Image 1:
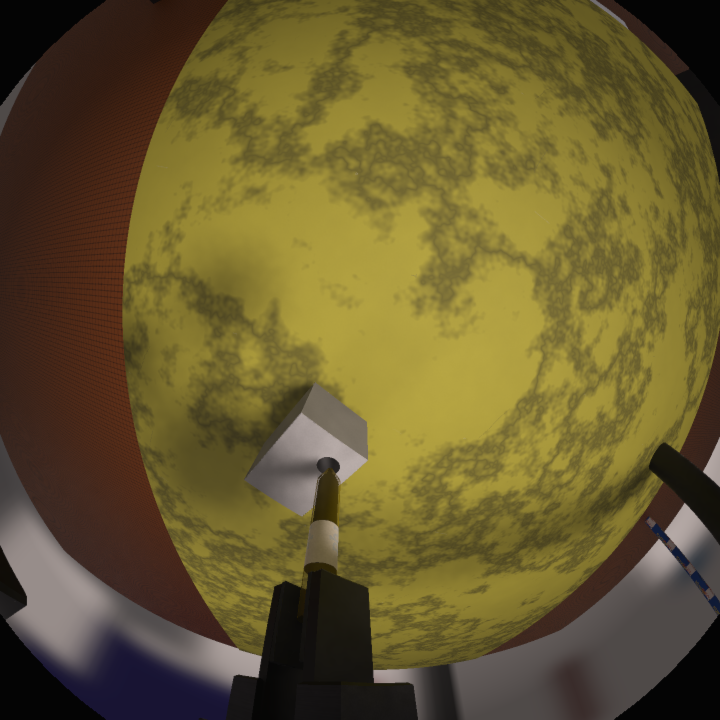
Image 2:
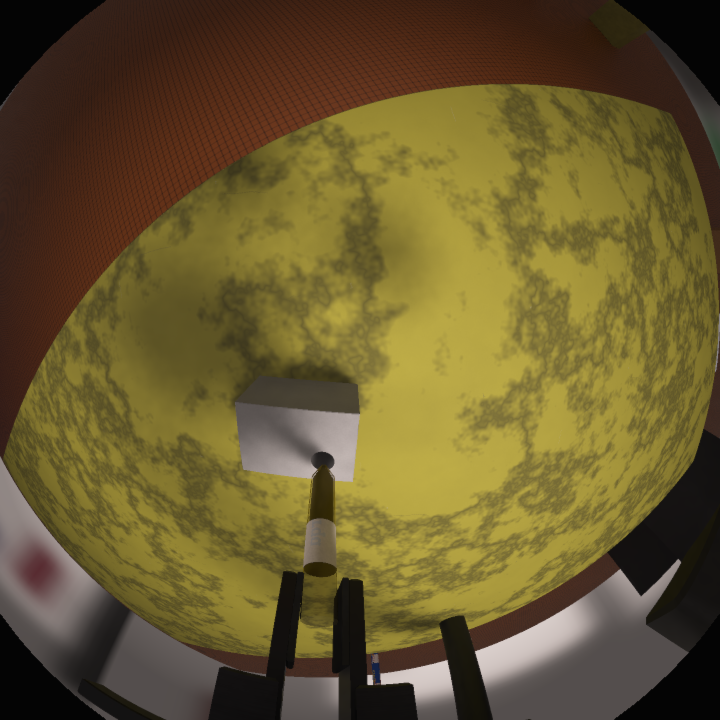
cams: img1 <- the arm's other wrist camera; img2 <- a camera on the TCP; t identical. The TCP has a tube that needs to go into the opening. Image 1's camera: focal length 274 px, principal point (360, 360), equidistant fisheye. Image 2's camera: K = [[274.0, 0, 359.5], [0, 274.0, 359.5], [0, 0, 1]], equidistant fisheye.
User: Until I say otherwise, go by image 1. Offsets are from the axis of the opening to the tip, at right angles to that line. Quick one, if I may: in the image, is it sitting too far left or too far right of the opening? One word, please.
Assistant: right

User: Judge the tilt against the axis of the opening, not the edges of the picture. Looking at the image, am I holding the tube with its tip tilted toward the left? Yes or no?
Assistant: Yes

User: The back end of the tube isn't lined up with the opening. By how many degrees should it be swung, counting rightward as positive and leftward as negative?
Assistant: -2°

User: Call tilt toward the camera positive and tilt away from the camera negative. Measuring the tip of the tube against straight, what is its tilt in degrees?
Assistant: -2°

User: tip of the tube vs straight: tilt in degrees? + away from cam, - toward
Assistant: +2°

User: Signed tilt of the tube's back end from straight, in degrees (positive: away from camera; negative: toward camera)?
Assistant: -2°
